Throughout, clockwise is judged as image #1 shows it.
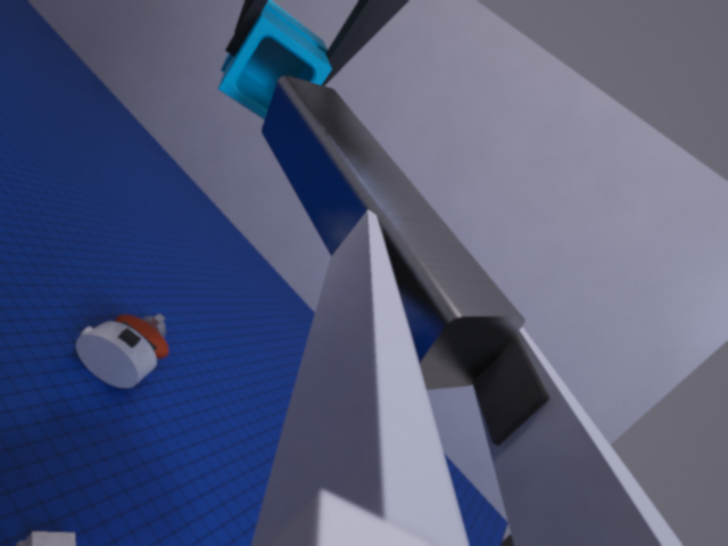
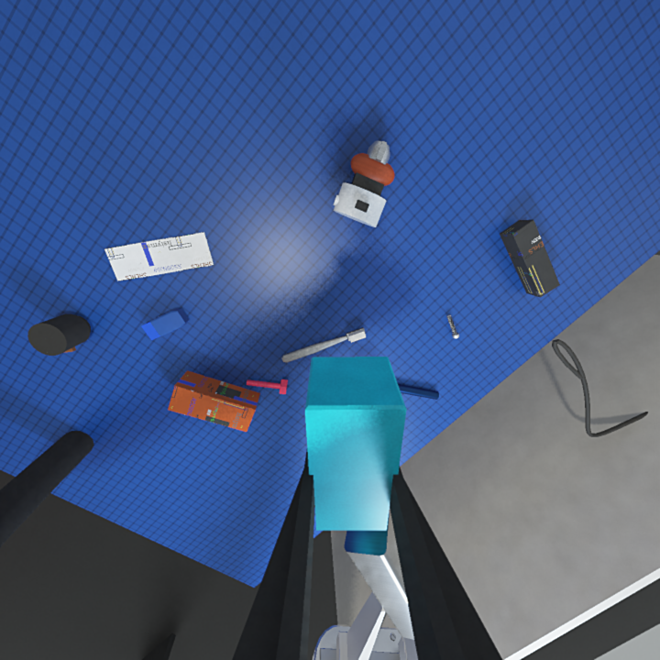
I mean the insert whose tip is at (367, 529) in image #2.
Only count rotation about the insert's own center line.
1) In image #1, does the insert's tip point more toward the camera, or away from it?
away
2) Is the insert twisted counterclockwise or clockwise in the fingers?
counterclockwise
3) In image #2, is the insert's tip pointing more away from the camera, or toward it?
toward
